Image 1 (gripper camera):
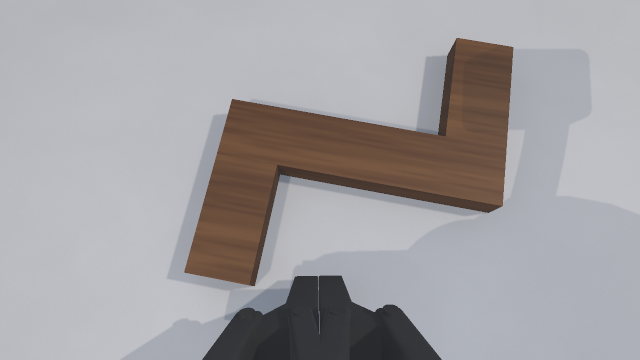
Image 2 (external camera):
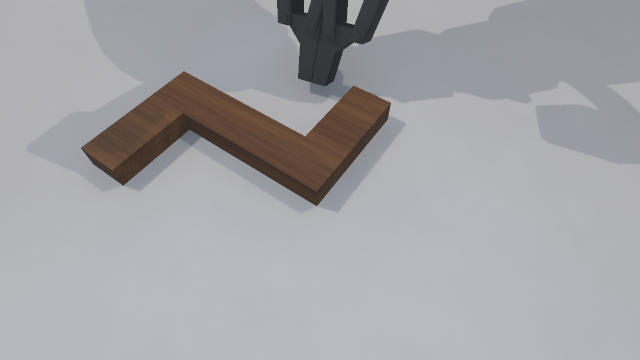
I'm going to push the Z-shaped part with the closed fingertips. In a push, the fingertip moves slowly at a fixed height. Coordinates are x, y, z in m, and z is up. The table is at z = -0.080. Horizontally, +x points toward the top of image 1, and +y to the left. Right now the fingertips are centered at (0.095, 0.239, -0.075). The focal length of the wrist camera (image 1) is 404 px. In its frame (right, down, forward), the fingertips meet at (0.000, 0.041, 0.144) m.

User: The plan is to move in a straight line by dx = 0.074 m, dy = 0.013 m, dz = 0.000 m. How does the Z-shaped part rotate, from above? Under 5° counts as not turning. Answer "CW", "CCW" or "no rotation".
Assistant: CW

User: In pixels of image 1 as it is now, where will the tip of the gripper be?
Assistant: (286, 106)

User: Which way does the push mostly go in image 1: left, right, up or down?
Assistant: up

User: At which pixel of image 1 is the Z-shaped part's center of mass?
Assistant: (360, 156)
